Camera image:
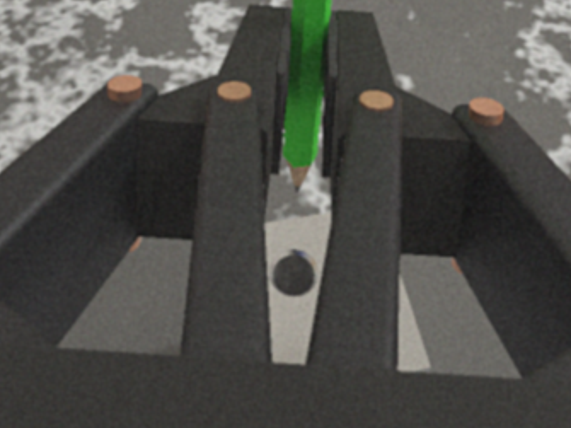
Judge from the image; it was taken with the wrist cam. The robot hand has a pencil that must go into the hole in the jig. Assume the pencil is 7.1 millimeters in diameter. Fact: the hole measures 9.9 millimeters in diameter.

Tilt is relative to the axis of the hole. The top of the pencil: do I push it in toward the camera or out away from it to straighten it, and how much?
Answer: In toward the camera, 2 degrees
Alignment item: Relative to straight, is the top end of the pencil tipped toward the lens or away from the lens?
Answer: The top end is tipped 2° away from the lens.
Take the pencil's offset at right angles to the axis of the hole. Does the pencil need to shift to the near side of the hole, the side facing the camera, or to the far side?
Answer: far
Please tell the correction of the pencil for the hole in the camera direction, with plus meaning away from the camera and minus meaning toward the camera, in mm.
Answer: +2.0 mm
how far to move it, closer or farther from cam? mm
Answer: farther, 2.0 mm
